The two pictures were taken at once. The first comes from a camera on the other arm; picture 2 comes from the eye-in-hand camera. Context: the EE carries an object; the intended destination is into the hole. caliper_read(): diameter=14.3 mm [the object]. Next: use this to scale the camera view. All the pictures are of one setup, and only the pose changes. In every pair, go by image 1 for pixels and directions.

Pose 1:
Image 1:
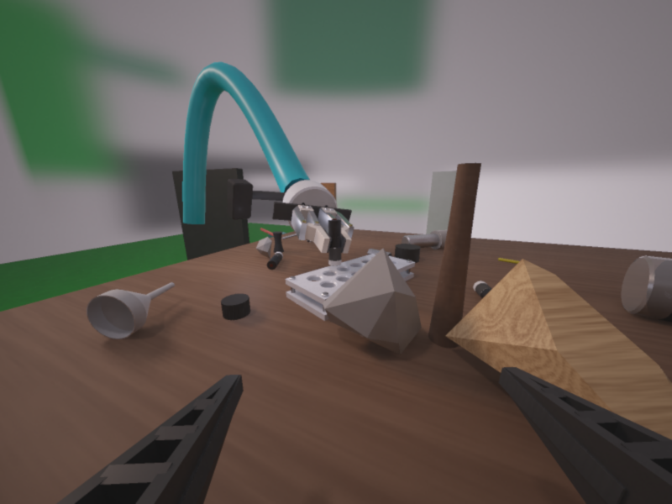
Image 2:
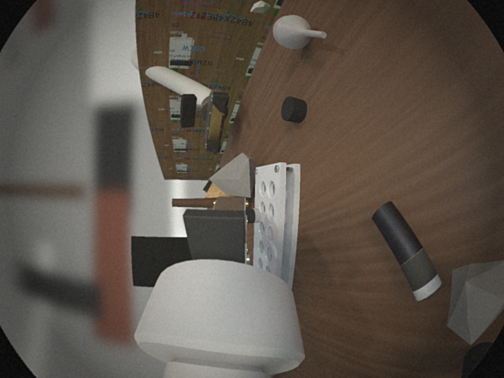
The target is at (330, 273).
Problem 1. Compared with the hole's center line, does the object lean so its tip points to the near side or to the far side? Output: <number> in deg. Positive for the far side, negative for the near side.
-2
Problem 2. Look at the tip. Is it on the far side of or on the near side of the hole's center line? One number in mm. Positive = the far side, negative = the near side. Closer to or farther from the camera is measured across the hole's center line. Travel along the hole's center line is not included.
-0.5
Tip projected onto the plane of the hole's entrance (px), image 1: (335, 273)
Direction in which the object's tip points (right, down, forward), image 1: [0.01, 0.97, 0.23]

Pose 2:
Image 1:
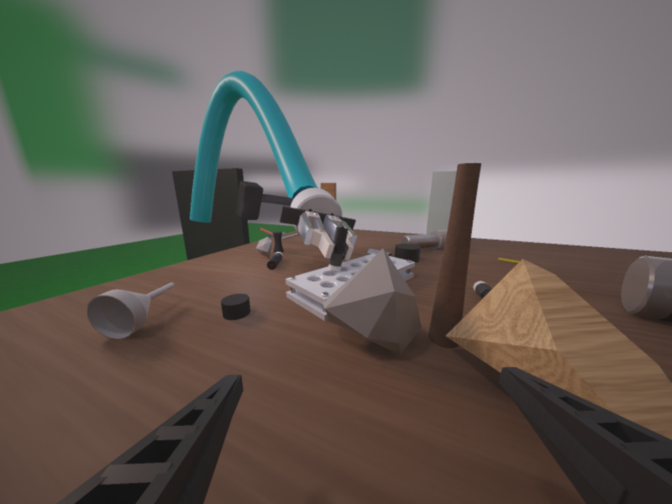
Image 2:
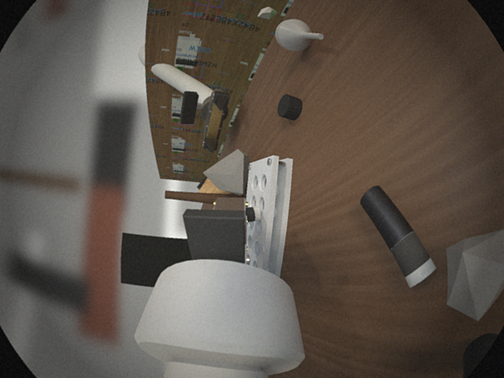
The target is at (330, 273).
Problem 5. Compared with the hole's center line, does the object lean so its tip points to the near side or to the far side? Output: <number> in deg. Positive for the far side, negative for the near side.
-5
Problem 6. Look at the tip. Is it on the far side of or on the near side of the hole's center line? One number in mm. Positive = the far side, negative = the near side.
6.6
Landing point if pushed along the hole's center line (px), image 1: (334, 271)
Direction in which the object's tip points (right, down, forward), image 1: [-0.18, 0.97, 0.16]

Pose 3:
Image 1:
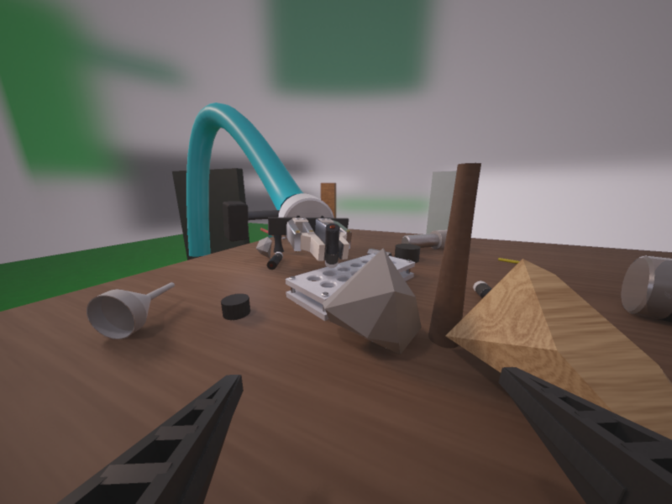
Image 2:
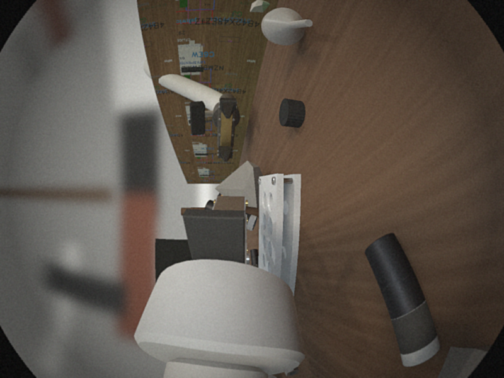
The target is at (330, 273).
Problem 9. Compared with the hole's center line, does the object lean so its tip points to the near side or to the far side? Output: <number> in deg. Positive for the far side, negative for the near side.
28
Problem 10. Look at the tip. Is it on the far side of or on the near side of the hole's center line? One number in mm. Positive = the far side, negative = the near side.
-4.5
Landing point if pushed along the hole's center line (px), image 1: (331, 274)
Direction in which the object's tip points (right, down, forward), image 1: [-0.03, 0.73, 0.68]

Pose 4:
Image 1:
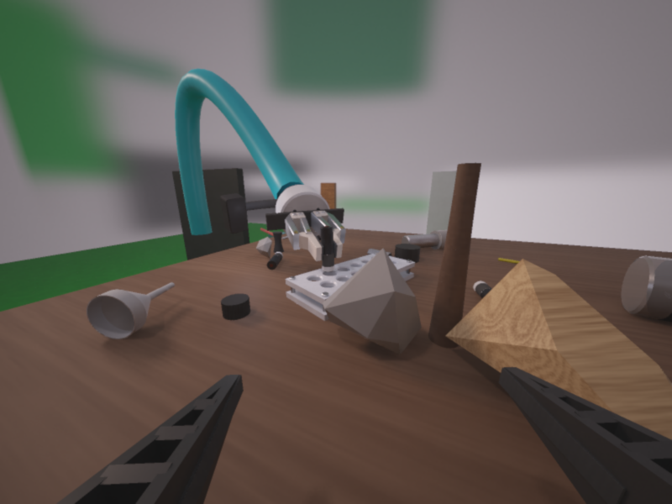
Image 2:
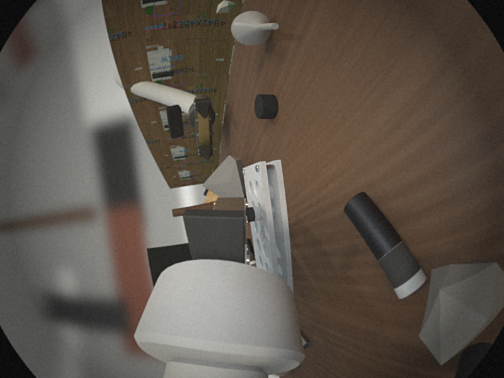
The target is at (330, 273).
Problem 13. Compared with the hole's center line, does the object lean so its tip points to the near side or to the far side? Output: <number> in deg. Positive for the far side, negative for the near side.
1
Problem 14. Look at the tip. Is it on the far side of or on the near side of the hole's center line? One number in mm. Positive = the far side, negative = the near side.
4.3
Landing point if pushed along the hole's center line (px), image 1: (328, 271)
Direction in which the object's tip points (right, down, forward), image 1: [0.04, 0.96, 0.28]

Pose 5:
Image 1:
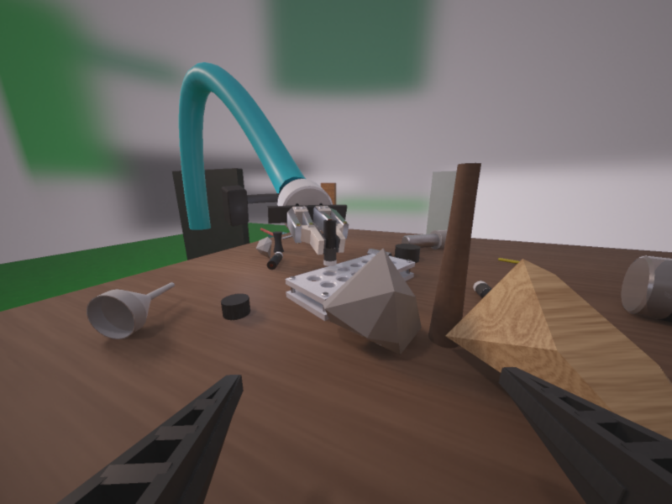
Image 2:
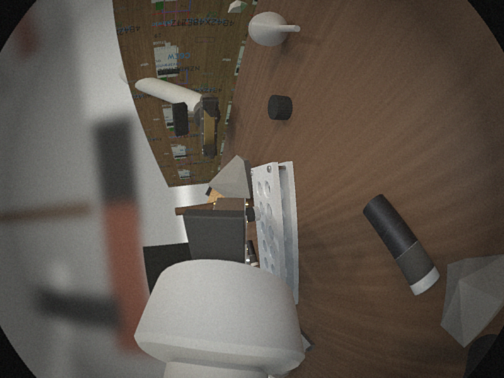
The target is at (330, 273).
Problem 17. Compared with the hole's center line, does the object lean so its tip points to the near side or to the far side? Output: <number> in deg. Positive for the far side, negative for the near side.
0
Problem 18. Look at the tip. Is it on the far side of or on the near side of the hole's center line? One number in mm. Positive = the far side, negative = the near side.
0.0
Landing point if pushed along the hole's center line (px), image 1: (330, 273)
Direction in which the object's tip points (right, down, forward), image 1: [0.00, 0.97, 0.26]
